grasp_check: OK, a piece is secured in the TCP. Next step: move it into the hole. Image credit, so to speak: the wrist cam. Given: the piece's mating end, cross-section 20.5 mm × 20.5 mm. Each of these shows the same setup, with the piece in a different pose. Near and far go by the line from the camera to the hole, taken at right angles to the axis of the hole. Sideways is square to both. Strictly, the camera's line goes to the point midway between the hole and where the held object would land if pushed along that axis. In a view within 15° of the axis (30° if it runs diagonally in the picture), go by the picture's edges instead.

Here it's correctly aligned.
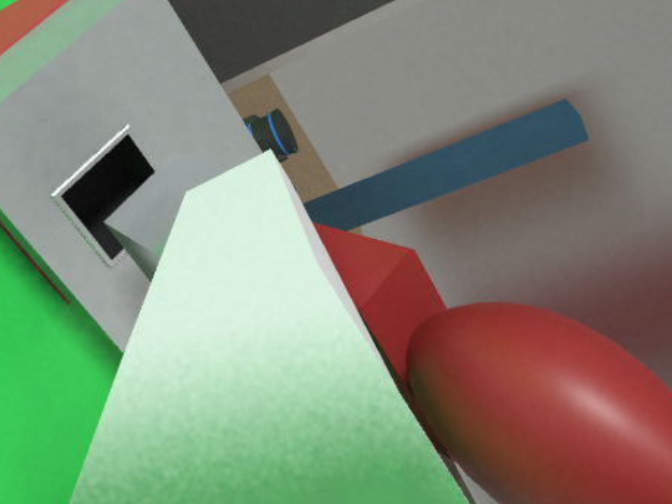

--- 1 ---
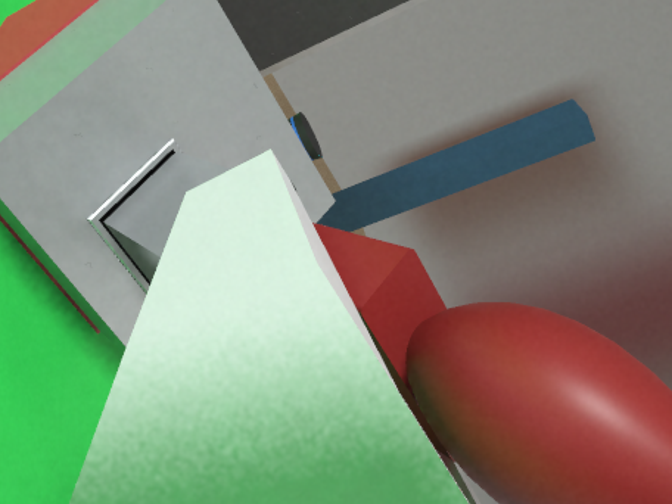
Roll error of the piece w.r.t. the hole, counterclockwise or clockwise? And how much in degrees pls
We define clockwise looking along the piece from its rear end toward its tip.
0°
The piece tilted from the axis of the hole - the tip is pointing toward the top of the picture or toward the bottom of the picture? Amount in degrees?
0°
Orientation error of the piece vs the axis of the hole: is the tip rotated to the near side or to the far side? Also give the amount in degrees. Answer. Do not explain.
0°
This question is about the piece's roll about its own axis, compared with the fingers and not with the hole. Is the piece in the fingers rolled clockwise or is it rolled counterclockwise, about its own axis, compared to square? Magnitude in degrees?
0°
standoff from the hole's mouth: 0.9 mm

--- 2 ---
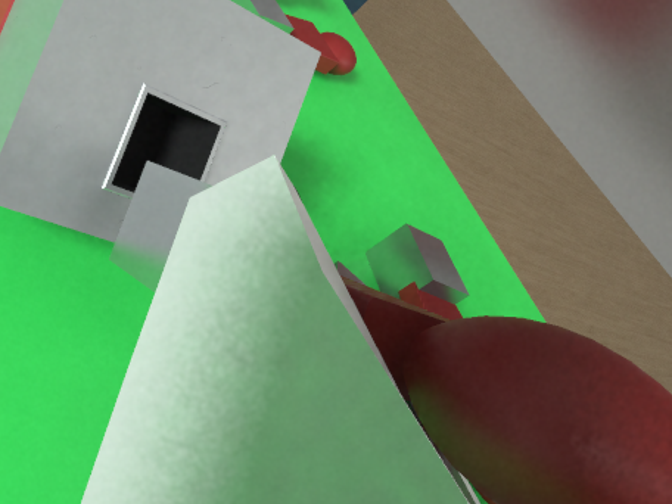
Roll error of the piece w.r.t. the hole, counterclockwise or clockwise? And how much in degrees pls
0°
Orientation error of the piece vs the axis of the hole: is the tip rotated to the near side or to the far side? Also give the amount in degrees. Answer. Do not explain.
near side, 1°
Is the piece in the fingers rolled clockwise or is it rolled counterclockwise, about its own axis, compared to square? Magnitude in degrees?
counterclockwise, 29°
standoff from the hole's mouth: 9.6 mm

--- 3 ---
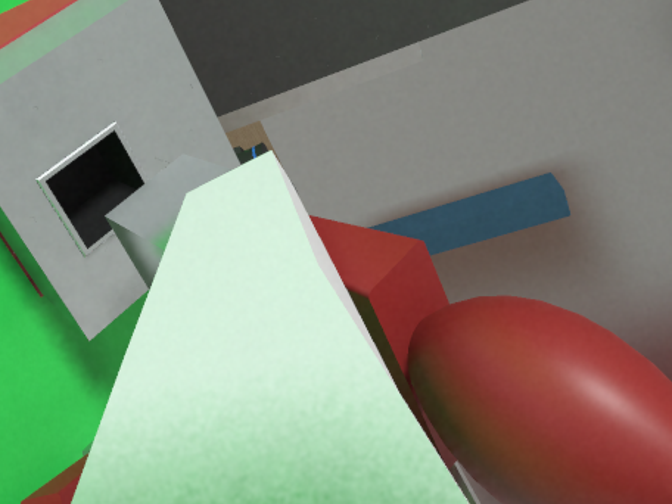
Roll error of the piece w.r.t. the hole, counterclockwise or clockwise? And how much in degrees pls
0°
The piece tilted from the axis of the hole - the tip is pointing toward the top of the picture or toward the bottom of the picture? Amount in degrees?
0°
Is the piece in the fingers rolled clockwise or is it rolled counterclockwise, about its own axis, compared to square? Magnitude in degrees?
clockwise, 6°
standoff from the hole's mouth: 30.0 mm

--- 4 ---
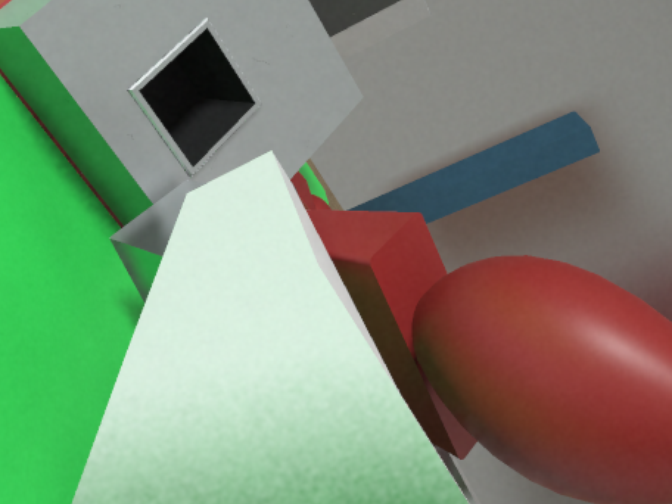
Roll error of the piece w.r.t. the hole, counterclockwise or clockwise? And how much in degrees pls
clockwise, 10°
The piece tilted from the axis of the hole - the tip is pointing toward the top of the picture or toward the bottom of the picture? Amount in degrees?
down, 4°
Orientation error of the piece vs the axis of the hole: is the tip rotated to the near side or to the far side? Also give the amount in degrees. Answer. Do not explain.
far side, 1°
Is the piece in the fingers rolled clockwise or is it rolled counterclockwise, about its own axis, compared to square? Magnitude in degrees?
clockwise, 11°
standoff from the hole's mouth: 1.2 mm
